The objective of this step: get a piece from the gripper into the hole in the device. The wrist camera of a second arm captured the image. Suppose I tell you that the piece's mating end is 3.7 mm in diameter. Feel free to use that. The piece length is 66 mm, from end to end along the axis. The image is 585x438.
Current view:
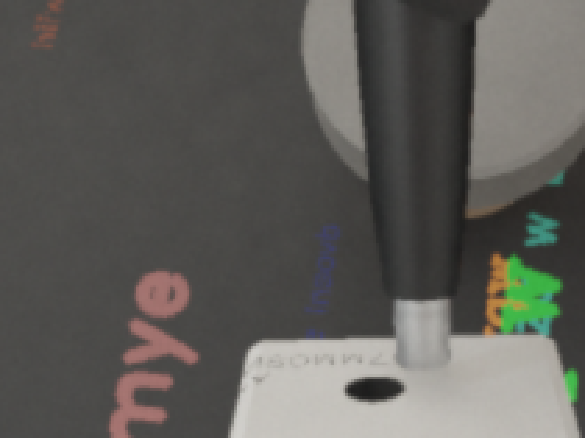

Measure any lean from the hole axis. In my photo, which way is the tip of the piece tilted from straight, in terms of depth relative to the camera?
Toward the camera

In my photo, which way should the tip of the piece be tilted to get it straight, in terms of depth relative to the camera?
Away from the camera

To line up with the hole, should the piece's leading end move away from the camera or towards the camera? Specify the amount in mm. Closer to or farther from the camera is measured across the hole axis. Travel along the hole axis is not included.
0.3 mm towards

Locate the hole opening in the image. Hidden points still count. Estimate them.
(374, 389)

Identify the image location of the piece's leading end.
(423, 362)

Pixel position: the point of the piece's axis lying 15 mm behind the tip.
(418, 143)

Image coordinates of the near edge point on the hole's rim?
(374, 402)

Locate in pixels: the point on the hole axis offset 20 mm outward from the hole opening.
(365, 100)

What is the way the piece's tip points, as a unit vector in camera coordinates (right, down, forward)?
[0.02, 0.97, 0.24]

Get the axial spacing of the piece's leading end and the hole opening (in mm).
1.7

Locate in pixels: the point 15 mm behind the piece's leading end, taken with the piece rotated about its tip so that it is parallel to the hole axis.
(418, 147)

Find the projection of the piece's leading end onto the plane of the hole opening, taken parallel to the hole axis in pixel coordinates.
(423, 385)
